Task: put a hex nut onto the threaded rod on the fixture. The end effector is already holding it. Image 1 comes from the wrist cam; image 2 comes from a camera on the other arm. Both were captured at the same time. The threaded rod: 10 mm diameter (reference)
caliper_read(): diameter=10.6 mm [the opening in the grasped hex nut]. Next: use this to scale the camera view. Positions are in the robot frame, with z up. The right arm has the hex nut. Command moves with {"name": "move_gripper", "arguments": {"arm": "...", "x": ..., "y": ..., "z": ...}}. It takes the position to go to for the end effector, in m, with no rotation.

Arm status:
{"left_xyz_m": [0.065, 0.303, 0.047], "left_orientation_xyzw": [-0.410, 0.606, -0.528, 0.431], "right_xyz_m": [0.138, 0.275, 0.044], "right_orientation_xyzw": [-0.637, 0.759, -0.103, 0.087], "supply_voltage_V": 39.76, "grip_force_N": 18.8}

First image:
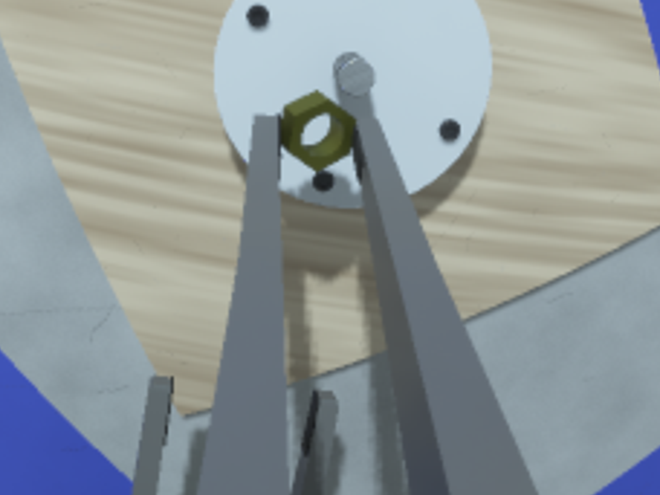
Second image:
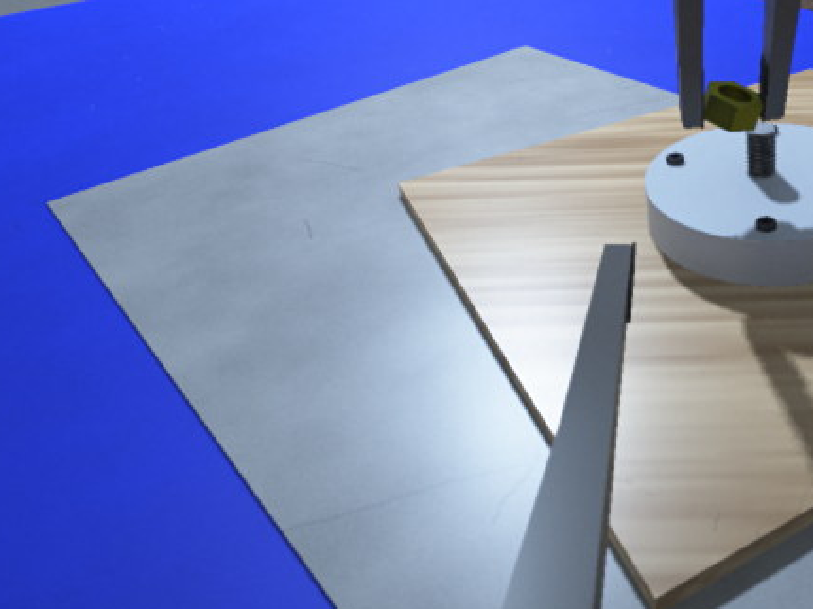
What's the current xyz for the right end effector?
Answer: [0.138, 0.275, 0.044]
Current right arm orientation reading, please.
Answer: [-0.637, 0.759, -0.103, 0.087]
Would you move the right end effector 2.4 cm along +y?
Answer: {"name": "move_gripper", "arguments": {"arm": "right", "x": 0.138, "y": 0.299, "z": 0.044}}
